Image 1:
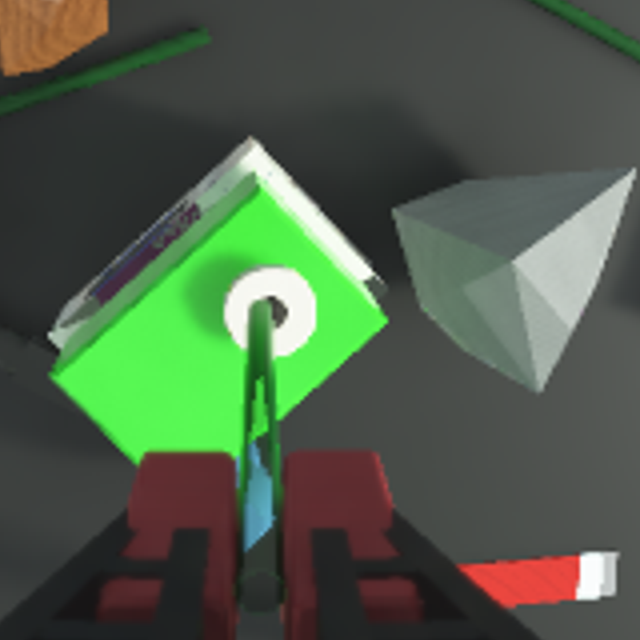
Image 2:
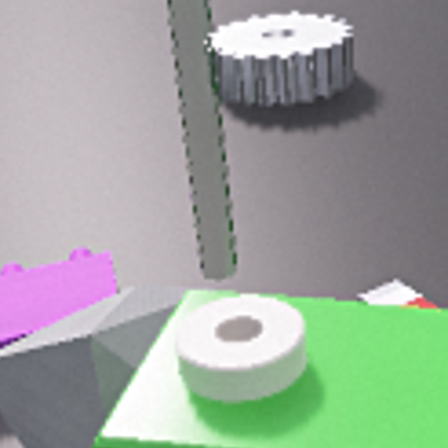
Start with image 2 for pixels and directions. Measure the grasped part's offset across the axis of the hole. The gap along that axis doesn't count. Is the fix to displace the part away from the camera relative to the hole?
Yes
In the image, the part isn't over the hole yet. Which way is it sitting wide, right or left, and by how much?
Left, 1.4 mm
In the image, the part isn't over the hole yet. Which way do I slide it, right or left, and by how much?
Right, 1.4 mm
